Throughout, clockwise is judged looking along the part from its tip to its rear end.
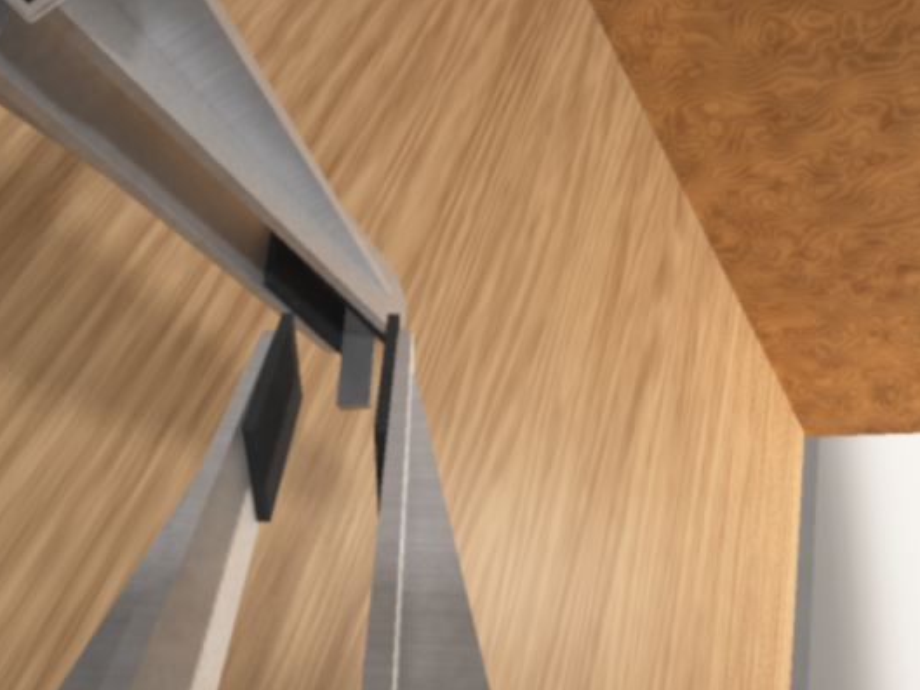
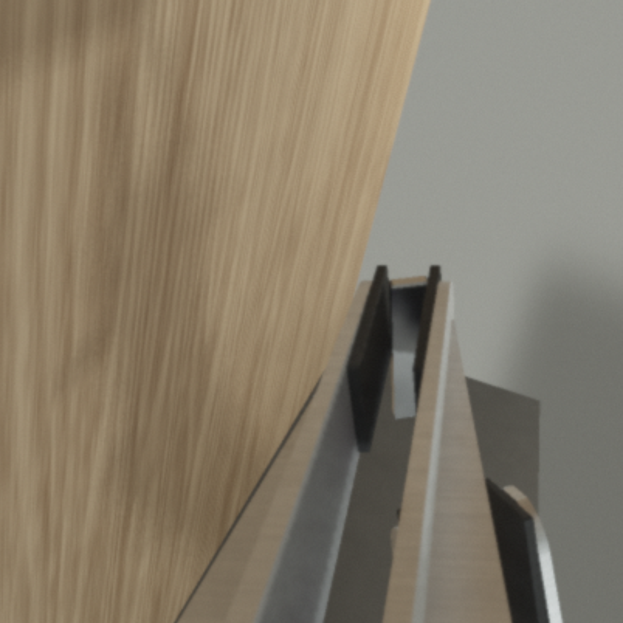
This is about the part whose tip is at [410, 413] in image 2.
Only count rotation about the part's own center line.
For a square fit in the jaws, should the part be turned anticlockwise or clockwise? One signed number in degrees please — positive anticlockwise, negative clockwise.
18.1

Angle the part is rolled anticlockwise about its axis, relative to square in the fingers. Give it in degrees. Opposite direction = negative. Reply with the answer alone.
-18.1
